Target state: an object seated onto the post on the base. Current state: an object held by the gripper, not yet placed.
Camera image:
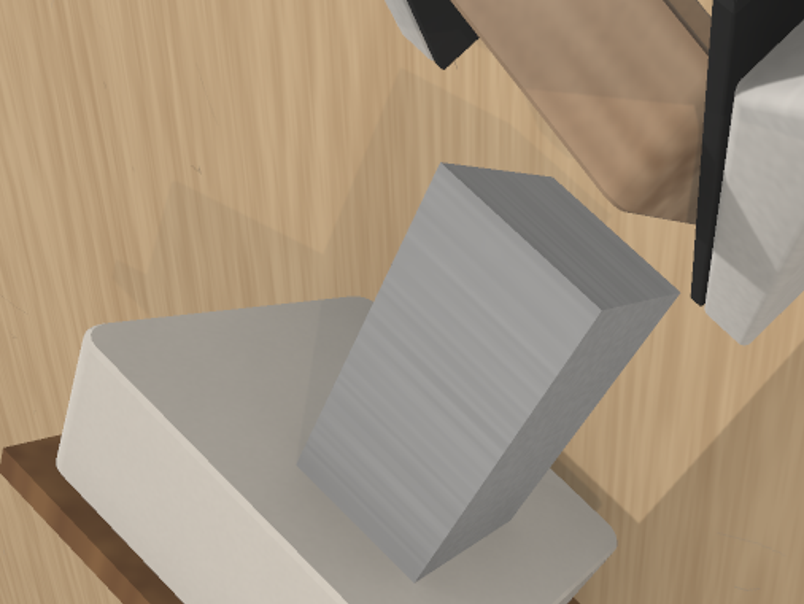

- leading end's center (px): (583, 77)
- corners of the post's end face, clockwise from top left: (440, 162), (552, 177), (680, 292), (601, 310)
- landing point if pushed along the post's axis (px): (490, 245)
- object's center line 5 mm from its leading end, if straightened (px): (620, 10)
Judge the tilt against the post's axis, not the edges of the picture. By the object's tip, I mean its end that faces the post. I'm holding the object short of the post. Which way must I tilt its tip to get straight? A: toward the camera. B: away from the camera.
A
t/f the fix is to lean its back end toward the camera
false
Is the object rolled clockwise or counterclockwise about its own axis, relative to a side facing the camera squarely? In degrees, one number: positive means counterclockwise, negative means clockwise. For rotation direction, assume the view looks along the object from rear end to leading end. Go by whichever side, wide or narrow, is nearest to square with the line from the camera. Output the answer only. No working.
-29
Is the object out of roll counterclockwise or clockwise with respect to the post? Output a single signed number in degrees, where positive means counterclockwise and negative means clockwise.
-3
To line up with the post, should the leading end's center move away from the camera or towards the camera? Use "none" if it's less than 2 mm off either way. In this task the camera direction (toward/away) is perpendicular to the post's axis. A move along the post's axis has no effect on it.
away
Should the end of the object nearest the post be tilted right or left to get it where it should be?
right
